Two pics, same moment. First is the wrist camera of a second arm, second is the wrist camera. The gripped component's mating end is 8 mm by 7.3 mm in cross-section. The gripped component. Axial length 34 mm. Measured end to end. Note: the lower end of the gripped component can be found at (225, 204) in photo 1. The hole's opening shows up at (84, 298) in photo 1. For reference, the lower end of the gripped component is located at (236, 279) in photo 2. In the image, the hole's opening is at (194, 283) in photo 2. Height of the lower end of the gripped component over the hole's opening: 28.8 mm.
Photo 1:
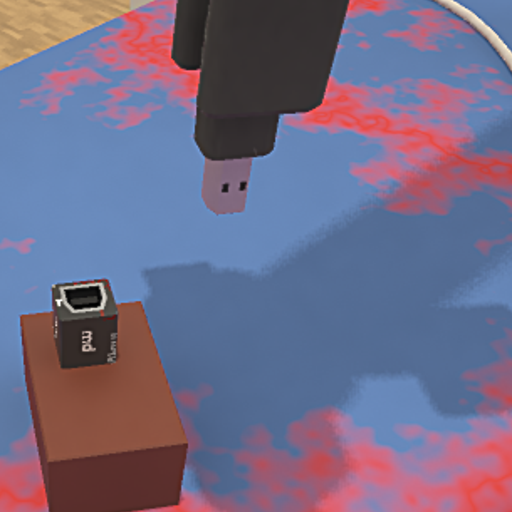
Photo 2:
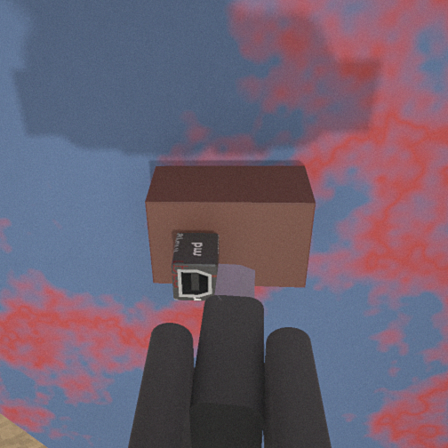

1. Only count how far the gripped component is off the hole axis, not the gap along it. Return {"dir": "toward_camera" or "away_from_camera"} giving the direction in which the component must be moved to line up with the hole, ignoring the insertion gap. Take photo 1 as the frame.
{"dir": "away_from_camera"}
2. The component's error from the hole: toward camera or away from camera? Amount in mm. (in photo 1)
Toward camera, 4 mm.
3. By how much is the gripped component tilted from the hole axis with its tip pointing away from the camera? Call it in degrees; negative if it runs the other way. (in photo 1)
-2.9
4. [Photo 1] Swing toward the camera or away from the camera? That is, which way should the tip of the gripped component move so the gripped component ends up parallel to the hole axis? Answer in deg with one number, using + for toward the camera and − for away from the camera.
-2.9
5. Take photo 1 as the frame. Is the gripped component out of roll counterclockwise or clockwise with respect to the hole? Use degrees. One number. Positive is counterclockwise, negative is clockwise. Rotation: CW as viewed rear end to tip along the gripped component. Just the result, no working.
+0.2
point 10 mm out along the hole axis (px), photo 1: (84, 262)
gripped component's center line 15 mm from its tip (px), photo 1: (235, 130)
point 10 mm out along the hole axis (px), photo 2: (192, 308)
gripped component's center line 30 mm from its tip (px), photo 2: (227, 408)
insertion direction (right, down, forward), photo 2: [0.11, -0.53, 0.84]
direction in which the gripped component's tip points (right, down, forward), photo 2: [0.16, -0.53, 0.84]
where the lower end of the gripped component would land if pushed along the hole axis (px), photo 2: (235, 205)
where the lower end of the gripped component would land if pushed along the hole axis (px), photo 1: (207, 316)
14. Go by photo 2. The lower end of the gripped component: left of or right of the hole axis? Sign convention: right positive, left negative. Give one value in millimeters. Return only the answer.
+10
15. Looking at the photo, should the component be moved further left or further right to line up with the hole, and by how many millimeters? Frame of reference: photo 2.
Further left, 10 mm
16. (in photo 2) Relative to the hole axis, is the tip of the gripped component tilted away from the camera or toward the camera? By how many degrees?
toward, 0.1°
